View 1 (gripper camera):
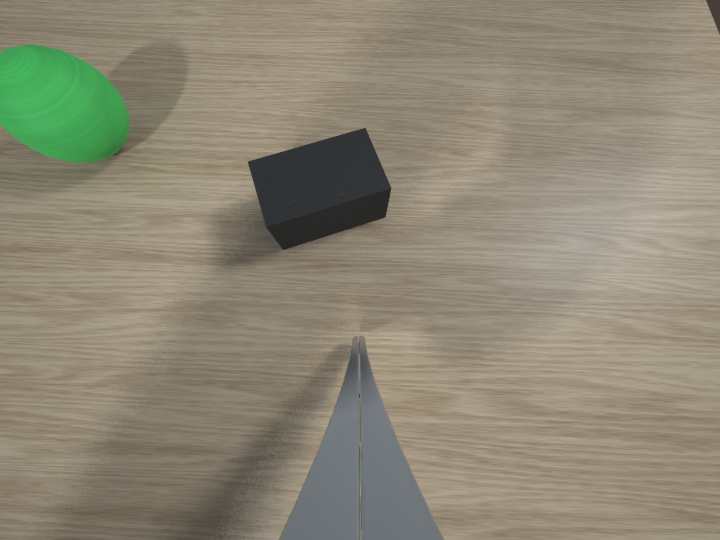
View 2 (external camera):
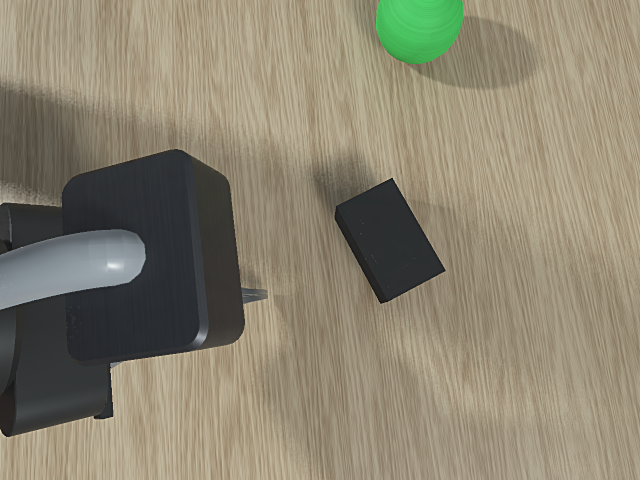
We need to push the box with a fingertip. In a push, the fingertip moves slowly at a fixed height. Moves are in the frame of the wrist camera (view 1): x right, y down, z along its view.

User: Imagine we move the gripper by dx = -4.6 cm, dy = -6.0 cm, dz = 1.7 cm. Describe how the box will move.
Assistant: It slides, and turns clockwise by about 10° (seen from above).

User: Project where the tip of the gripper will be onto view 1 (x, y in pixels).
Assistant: (281, 231)

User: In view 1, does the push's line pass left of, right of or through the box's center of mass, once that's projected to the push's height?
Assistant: Left of it
